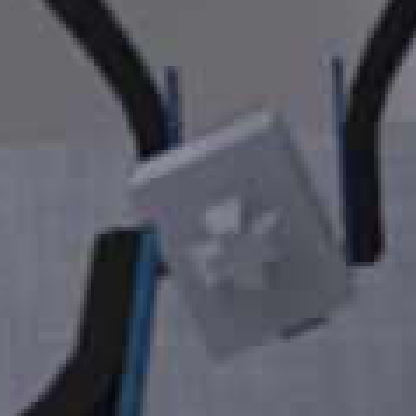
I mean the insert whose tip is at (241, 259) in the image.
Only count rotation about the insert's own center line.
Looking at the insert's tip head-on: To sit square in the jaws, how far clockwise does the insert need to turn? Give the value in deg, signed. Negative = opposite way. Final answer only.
21

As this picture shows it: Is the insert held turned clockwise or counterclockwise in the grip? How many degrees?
21° counterclockwise
